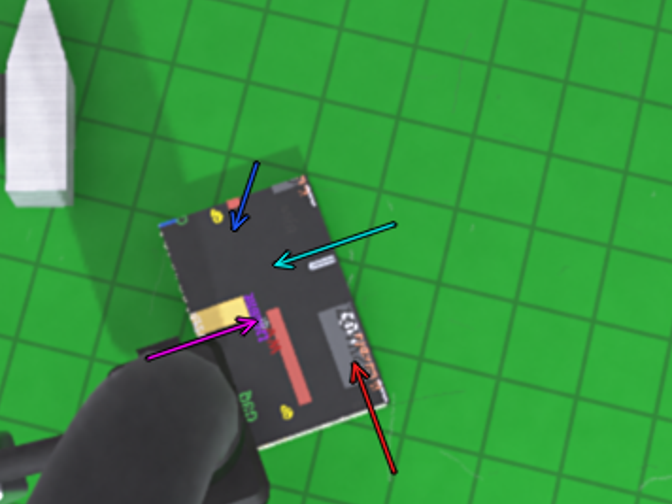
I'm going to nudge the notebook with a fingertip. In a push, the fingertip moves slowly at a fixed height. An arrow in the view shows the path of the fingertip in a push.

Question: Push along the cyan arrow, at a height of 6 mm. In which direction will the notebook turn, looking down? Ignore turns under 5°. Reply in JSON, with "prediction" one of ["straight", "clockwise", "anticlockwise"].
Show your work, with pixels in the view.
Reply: The push goes from (393, 224) to (275, 264).
In the view, it goes mostly left.
The center of mass is at (273, 314).
The push's line passes above the center of mass.
Pushing left, above the center of mass, turns it counterclockwise.
Answer: {"prediction": "anticlockwise"}
